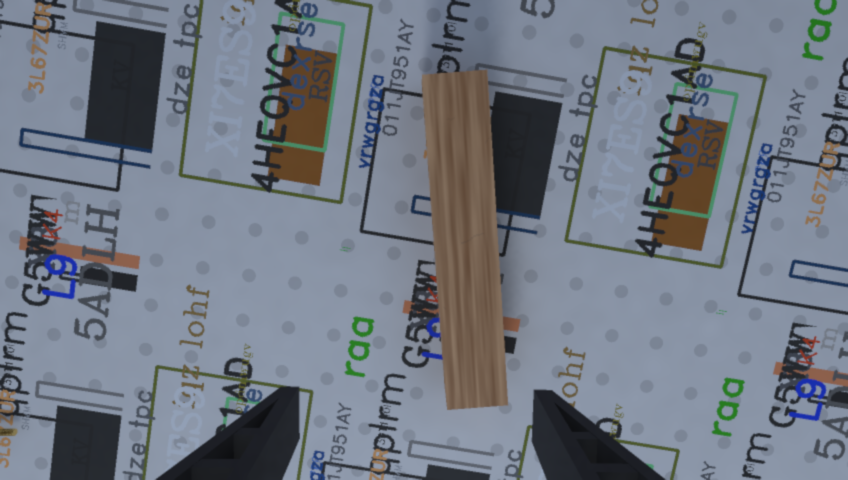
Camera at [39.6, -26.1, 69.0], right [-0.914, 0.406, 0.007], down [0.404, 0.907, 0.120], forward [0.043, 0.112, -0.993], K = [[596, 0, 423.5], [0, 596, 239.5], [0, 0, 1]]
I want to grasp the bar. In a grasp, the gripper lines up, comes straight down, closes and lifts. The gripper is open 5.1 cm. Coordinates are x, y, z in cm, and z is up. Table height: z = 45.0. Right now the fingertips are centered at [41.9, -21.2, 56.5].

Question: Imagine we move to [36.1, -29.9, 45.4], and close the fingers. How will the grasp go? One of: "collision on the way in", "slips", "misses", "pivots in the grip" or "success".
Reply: misses

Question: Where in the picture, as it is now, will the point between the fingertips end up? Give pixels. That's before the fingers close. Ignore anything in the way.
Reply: [462, 38]

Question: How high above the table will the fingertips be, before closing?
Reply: 0.4 cm

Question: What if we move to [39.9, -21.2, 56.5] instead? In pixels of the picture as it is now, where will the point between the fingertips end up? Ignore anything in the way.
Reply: [497, 379]

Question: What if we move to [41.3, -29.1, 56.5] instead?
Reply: [282, 63]
